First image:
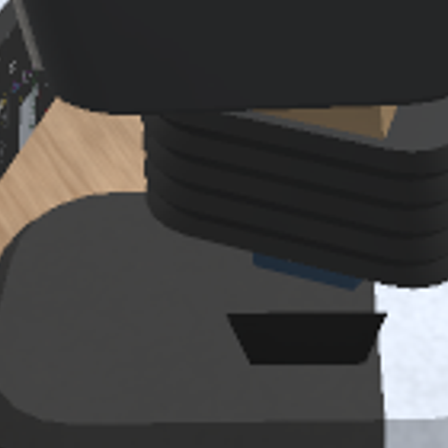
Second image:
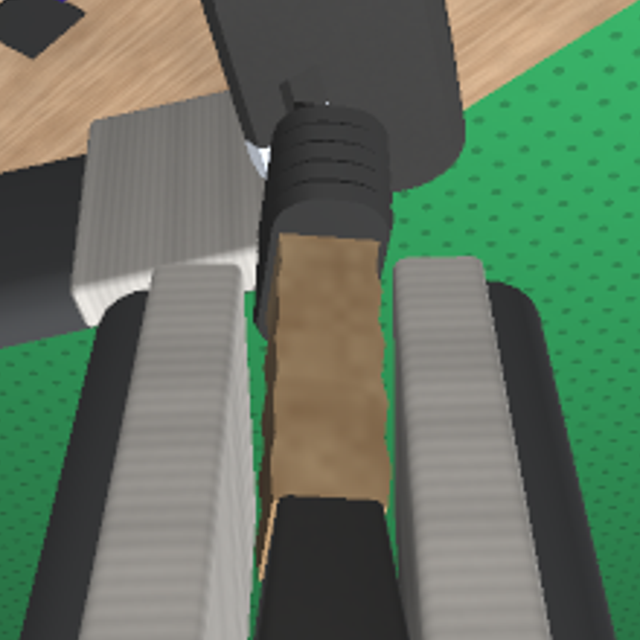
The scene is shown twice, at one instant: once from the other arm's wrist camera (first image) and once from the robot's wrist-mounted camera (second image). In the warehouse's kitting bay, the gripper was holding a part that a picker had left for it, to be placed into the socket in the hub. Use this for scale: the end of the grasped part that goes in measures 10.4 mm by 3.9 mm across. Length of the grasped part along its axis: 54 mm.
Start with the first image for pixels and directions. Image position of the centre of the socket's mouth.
(307,339)
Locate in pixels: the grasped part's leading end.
(312,257)
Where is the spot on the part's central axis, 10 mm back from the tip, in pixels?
(313,139)
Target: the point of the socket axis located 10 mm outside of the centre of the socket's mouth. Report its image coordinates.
(308,227)
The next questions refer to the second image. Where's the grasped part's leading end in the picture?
(321,150)
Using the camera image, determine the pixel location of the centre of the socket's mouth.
(307,107)
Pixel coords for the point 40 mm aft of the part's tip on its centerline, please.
(321,593)
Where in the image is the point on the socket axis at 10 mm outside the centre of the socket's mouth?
(306,182)
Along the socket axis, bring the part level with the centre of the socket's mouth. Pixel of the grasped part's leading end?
(321,107)
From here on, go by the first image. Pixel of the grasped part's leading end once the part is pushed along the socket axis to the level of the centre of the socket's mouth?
(311,322)
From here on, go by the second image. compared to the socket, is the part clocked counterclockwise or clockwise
clockwise
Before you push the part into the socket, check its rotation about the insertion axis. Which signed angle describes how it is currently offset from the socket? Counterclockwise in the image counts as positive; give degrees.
-19°
